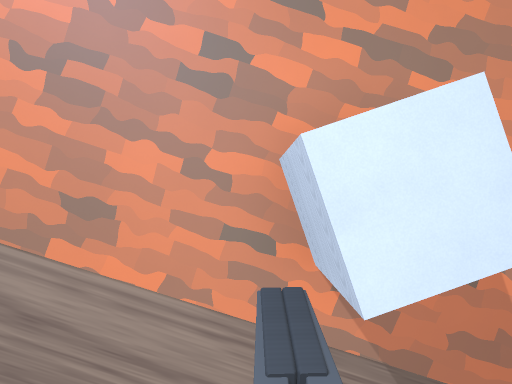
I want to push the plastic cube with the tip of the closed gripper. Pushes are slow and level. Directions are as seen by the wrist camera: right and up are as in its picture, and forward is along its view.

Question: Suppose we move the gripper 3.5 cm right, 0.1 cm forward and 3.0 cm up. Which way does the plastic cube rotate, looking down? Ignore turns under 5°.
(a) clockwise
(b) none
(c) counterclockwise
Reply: b

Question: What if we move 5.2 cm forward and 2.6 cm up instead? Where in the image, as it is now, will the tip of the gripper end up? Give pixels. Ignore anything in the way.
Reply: (271, 217)

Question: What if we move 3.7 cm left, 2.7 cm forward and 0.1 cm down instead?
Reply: (192, 284)

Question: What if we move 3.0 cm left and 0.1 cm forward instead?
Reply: (195, 307)
